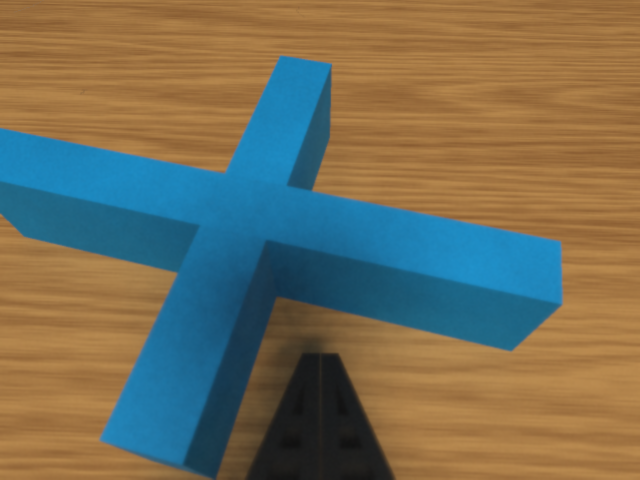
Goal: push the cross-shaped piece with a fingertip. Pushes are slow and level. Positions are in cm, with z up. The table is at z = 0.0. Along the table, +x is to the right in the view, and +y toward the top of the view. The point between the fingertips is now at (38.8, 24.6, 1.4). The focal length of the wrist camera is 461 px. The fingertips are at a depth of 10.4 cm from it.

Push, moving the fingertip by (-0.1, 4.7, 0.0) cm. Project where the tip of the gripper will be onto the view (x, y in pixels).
(318, 213)

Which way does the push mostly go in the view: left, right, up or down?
up

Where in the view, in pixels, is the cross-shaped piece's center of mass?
(252, 238)

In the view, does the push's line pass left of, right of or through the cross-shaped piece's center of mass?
Right of it

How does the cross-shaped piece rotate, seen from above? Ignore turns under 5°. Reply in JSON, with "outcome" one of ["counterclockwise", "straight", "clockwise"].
{"outcome": "counterclockwise"}

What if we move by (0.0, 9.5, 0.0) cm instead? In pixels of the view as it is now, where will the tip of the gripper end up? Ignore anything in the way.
(320, 94)

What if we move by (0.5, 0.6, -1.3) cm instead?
(340, 372)
